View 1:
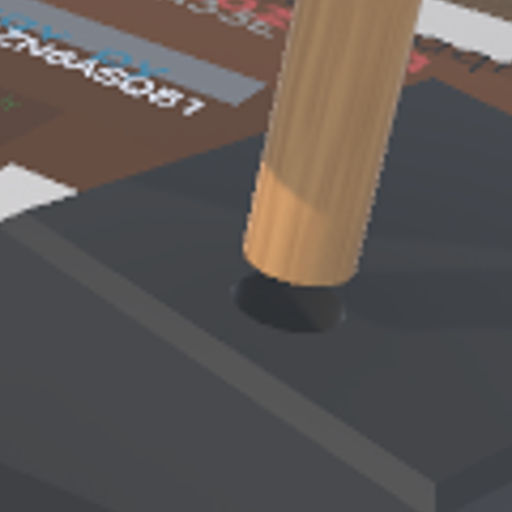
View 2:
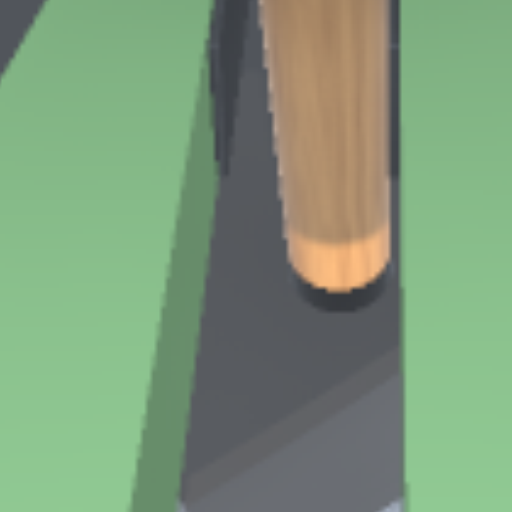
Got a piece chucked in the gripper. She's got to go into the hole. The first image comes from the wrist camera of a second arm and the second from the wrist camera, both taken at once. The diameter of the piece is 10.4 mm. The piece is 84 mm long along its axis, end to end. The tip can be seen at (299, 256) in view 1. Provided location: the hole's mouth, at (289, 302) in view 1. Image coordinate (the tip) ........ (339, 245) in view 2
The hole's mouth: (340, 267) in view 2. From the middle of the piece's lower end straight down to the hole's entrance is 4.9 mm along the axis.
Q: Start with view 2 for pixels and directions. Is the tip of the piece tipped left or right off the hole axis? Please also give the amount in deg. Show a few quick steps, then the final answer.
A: Tip at (339, 245)
30 mm back along its center line: (329, 82)
If it were straight, that would be at (331, 83)
The difference has a component of 2.6 px left
At about 11.59 px/mm, that's 2.6 / 11.59 = 0.2 mm
Its top leans asin(0.2 / 30) = 0° that way
Final answer: 0°

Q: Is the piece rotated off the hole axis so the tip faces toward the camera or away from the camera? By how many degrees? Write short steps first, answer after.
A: Tip at (339, 245)
30 mm back along its center line: (329, 82)
If it were straight, that would be at (331, 83)
The difference has a component of 1.2 px away from the camera
At about 9.45 px/mm, that's 1.2 / 9.45 = 0.1 mm
Its top leans asin(0.1 / 30) = 0° that way
Final answer: 0°
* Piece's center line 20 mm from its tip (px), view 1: (344, 60)
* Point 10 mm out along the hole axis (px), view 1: (310, 209)
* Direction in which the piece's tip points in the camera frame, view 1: [-0.09, 0.87, 0.49]
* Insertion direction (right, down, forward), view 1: [-0.08, 0.86, 0.50]
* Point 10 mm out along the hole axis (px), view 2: (338, 222)
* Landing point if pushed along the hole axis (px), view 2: (340, 267)
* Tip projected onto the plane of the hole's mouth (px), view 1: (289, 302)

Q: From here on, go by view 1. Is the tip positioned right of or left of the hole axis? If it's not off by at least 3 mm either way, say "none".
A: none
